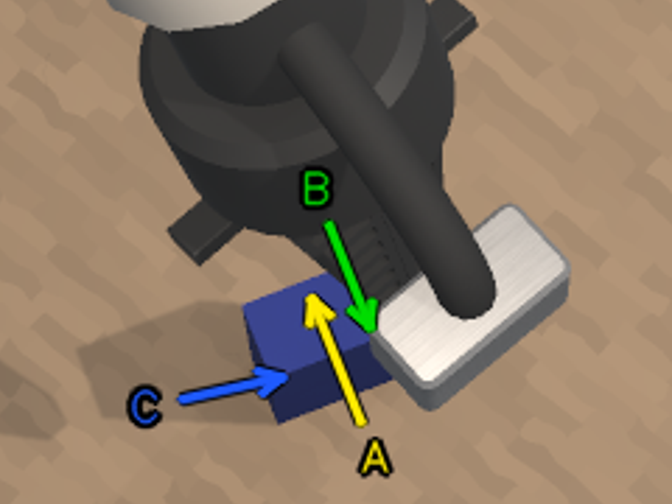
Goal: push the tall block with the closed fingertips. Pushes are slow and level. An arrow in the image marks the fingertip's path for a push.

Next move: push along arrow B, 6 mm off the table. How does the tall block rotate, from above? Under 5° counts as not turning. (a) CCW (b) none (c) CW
c
